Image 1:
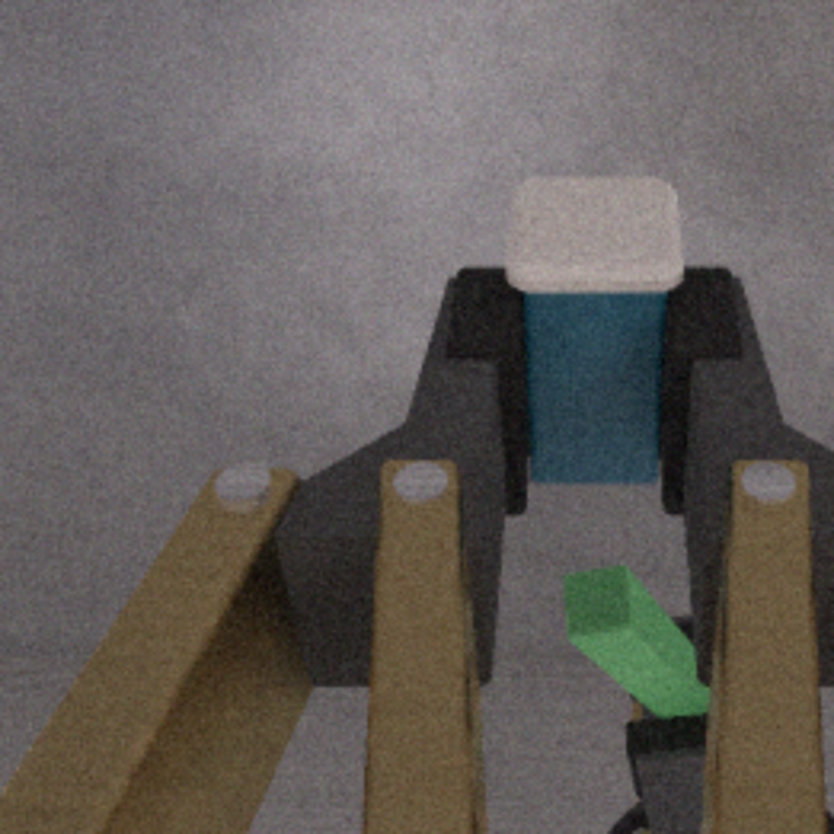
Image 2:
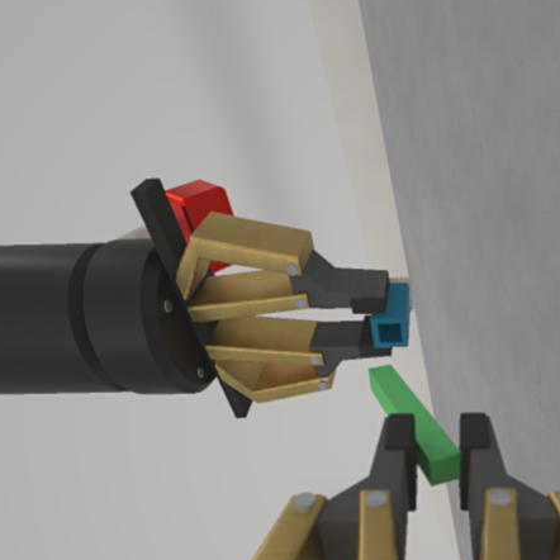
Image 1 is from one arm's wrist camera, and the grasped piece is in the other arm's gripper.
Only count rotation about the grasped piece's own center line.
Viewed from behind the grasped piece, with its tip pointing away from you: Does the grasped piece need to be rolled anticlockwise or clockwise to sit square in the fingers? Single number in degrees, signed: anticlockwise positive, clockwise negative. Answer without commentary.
-3

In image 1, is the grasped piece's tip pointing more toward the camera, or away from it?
Toward

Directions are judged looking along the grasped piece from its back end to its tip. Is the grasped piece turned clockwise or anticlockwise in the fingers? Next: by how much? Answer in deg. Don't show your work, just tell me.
Anticlockwise, 3 degrees

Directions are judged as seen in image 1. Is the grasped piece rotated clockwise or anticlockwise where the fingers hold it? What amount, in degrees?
Clockwise, 3 degrees
